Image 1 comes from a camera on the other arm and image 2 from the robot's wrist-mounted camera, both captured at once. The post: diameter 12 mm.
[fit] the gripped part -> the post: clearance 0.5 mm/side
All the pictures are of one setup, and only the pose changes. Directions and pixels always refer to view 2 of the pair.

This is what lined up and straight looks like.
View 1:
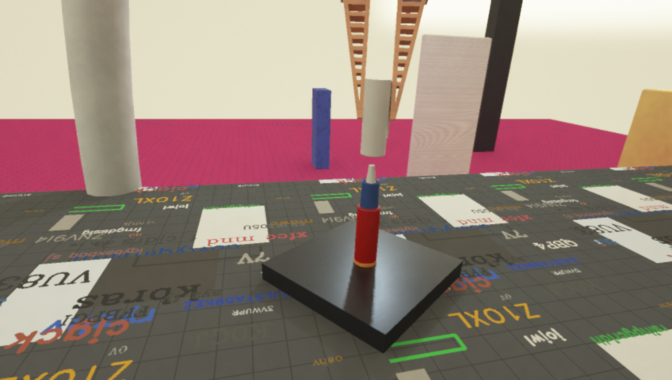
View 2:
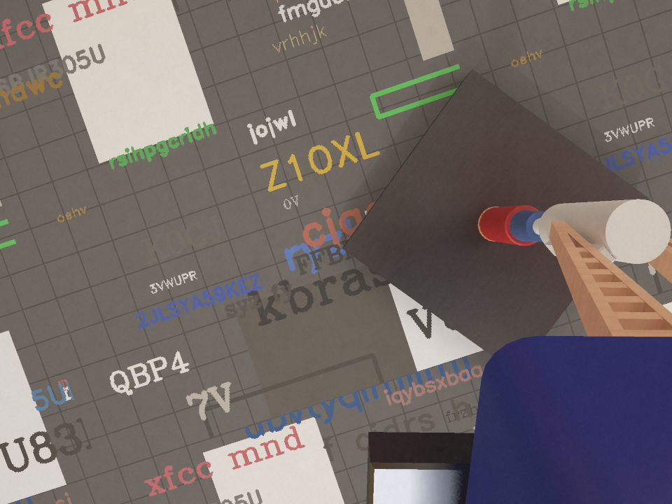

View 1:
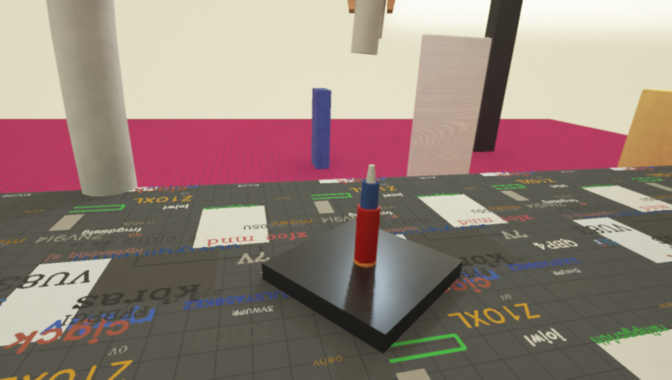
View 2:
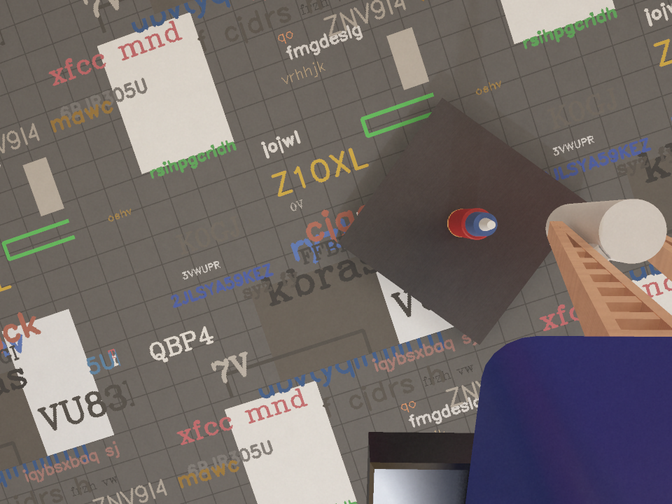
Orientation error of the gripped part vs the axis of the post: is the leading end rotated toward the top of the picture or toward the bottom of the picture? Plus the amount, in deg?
0.1° down
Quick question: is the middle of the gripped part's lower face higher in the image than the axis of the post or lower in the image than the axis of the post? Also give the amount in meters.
0.0001 m higher
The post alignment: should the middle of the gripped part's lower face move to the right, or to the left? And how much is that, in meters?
0.0090 m left
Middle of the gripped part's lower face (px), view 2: (570, 227)
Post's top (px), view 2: (491, 224)
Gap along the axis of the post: 0.0649 m
